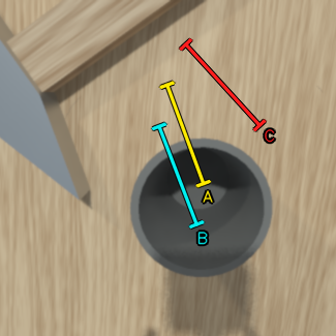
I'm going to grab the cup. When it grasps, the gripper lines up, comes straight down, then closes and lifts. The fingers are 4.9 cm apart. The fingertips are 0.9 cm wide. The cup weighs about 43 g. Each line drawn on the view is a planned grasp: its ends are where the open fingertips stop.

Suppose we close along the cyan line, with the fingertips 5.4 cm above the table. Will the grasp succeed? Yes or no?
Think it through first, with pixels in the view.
Open fingertips: (159, 126) and (196, 224)
Way in: clear.
The fingers overlap it by 2.7 cm from their tips.
Width at the pads: 0.7 cm
Once gripped, the pads press on it about 5° from head-on.
Weight: about 43 g
Center of mass: (199, 191), 2.7 cm horizontally from the middle of where it's gripped
The pads can hold that.
Answer: Yes
